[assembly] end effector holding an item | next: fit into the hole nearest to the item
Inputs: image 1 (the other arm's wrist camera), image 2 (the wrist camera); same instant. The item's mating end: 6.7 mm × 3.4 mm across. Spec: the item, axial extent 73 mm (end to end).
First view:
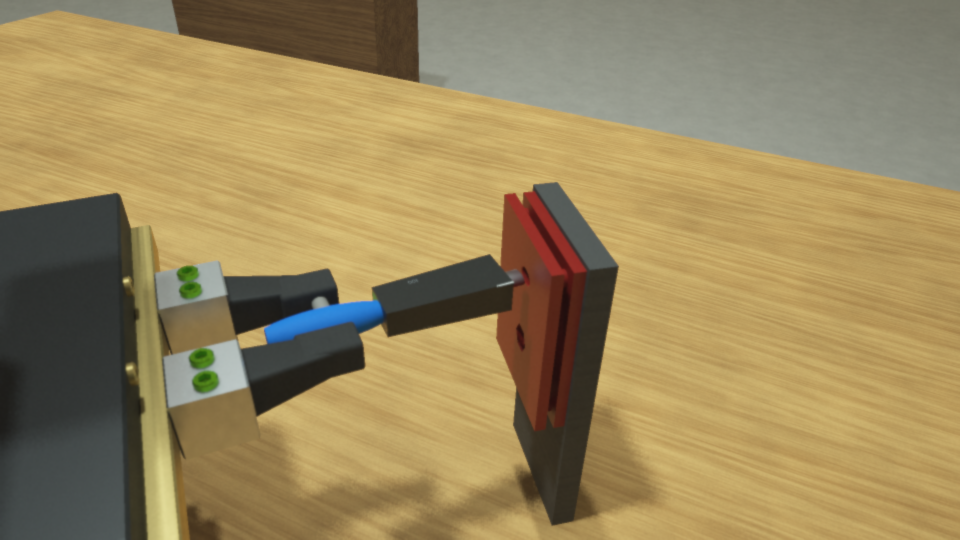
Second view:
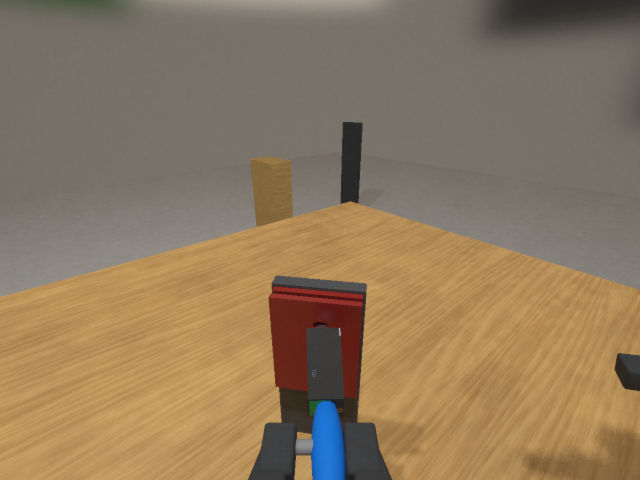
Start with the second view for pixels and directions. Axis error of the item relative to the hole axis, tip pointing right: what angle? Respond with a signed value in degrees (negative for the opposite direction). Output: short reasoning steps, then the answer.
Tip at (322, 327)
50 mm back along its center line: (326, 426)
If it were straight, that would be at (299, 424)
The difference has a component of 27.3 px right
At about 3.01 px/mm, that's 27.3 / 3.01 = 9.1 mm
Its tail end leans asin(9.1 / 50) = 10° that way, so its tip points left
Answer: -10
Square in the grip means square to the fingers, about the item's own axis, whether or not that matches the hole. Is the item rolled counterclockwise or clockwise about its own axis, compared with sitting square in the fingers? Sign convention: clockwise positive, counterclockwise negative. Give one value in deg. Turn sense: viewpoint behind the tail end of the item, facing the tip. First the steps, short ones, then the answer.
Across its tip, its midline runs from (315, 327) to (329, 327)
Square in the fingers, that would run from (315, 327) to (329, 327)
So it's rolled about 0°
Answer: 0
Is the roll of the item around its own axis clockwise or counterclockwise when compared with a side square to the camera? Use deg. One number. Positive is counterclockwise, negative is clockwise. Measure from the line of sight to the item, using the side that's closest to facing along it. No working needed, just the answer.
-2
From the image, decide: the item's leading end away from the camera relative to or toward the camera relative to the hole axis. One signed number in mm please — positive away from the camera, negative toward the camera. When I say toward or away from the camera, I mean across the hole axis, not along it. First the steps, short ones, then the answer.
The second view: tip at (322, 327), hole at (320, 326)
The first view: tip at (519, 276), hole at (525, 276)
Let g be the gap along the axis, d the offset away from the second view's camera, and s the offset to the right in the second view
s ≈ 1.4 mm
In the second view it looks 0.4 mm out along the axis: 0.65 g + 0.76 d - 0.01 s = 0.4
In the first view it looks 1.7 mm out along the axis: 0.96 g + 0.21 d - 0.19 s = 1.7
Solving: g = 2.4 mm, d = -1.5 mm
Answer: -1.5
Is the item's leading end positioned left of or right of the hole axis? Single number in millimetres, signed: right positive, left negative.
1.4
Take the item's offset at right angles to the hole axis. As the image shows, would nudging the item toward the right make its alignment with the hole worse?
Yes
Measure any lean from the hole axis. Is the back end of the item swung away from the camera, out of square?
No
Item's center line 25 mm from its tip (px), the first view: (440, 296)
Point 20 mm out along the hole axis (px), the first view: (460, 284)
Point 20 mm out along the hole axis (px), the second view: (312, 356)
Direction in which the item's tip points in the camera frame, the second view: [-0.02, -0.40, 0.92]
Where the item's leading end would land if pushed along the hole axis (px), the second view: (323, 324)
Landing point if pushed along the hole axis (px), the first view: (527, 275)
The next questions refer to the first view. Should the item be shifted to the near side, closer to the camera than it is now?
No
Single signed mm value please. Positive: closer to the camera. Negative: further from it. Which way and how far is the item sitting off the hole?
2.0
